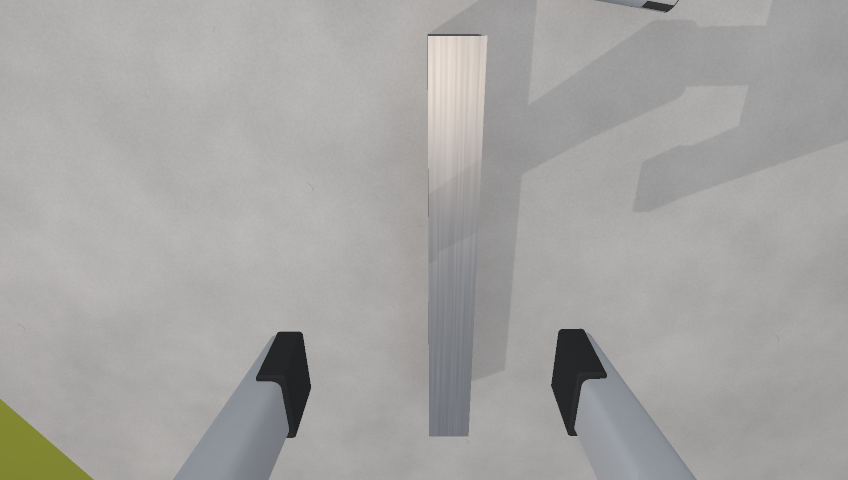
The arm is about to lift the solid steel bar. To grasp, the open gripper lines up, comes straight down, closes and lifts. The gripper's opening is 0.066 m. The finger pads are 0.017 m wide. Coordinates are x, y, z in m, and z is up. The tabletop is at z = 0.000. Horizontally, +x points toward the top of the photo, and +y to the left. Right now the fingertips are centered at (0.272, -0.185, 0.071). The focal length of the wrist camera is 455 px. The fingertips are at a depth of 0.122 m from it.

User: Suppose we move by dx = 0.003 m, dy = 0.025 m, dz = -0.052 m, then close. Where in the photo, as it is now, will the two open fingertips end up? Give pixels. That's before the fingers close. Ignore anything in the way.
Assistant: (273, 260) and (452, 258)

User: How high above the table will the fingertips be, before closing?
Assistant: 0.019 m

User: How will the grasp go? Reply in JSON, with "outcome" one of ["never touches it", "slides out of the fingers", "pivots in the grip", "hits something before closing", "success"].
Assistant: {"outcome": "hits something before closing"}

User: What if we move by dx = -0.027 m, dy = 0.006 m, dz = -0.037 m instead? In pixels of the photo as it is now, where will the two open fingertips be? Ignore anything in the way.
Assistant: (323, 351) and (503, 350)

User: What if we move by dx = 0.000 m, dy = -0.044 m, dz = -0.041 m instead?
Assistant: (462, 283) and (652, 281)

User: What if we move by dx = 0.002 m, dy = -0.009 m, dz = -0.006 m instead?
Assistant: (344, 342) and (582, 340)
